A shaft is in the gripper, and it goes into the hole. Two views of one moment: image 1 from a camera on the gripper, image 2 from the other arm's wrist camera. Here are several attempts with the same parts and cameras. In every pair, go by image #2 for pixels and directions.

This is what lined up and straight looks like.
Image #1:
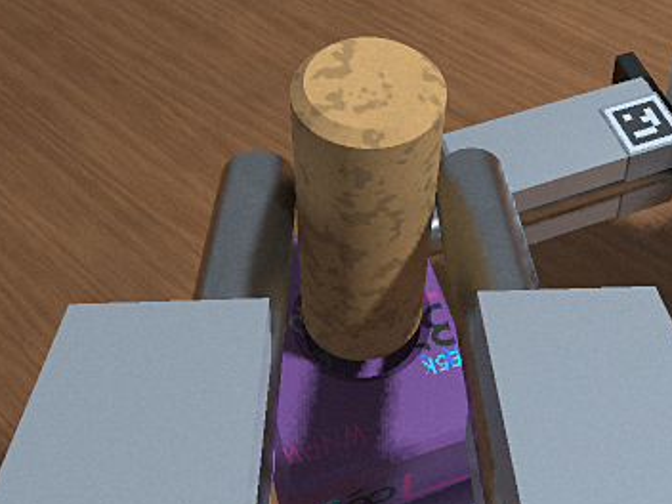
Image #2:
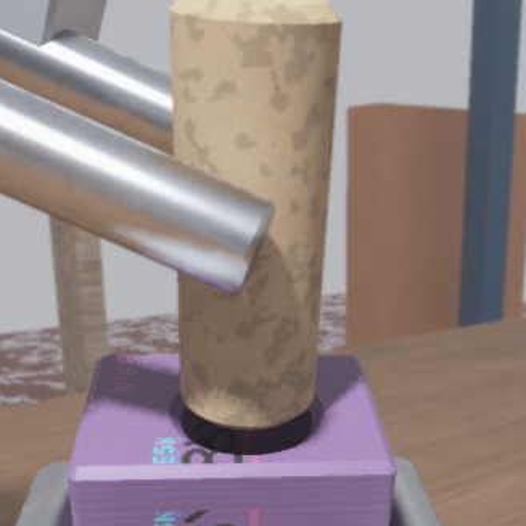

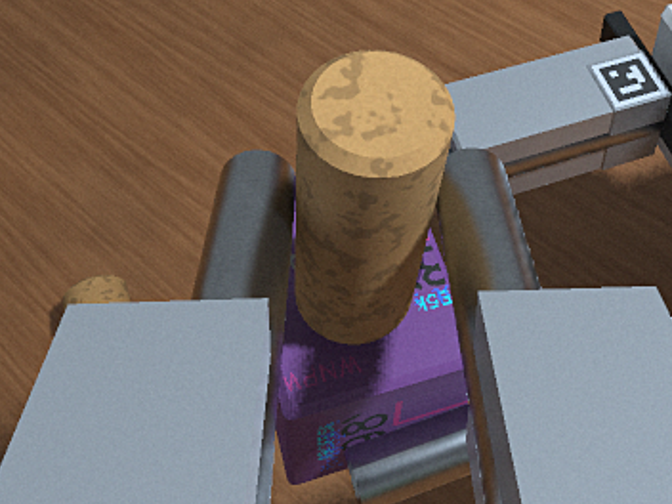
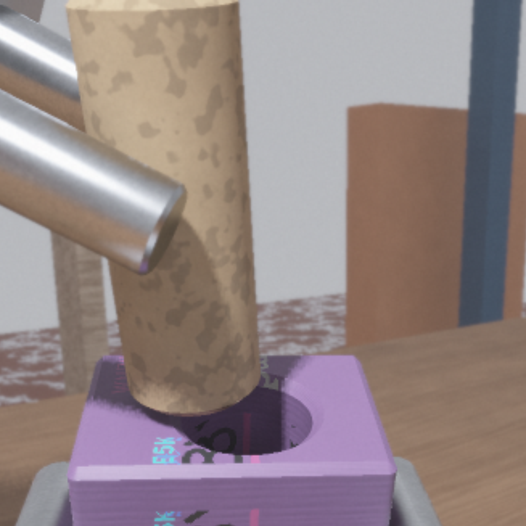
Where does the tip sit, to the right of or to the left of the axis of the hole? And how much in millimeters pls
Left, 9.1 mm
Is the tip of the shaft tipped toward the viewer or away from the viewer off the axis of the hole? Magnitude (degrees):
0°
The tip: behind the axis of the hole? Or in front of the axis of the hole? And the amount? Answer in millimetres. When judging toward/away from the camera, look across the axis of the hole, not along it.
Behind, 3.3 mm

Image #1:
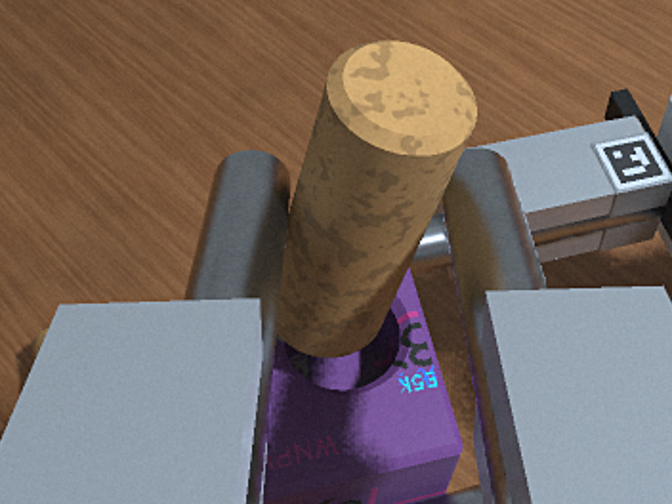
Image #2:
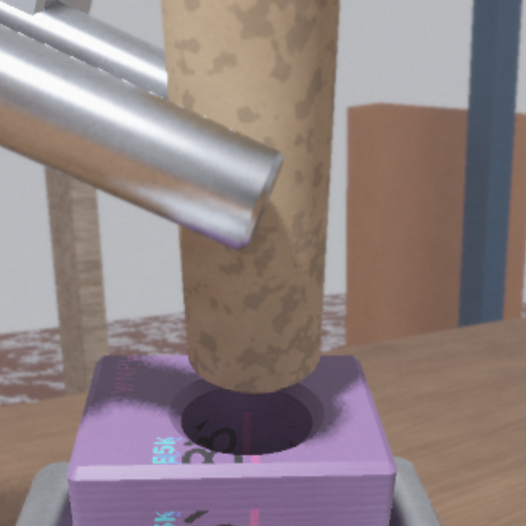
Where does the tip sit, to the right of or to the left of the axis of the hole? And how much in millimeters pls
Right, 1.1 mm
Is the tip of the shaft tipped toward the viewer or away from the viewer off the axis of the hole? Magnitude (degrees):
Away, 7°
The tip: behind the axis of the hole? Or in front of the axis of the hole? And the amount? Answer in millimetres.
Behind, 4.3 mm

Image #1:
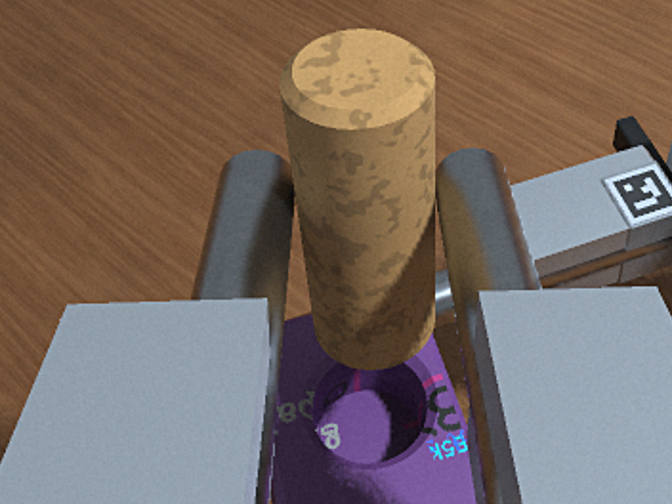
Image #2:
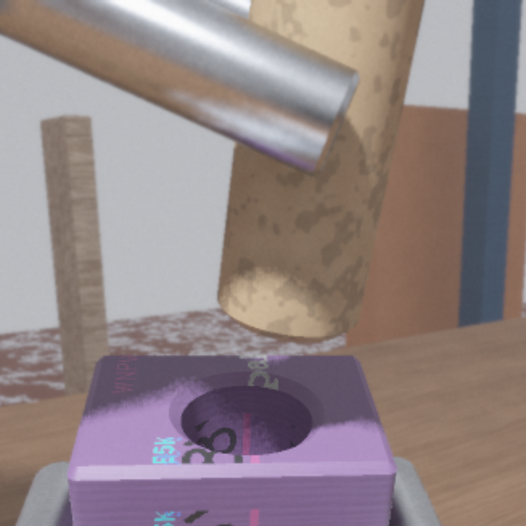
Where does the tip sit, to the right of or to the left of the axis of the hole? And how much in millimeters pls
Right, 6.1 mm
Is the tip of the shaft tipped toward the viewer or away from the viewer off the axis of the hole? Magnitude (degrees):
Toward, 3°
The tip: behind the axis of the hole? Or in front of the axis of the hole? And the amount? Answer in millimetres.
In front, 1.8 mm
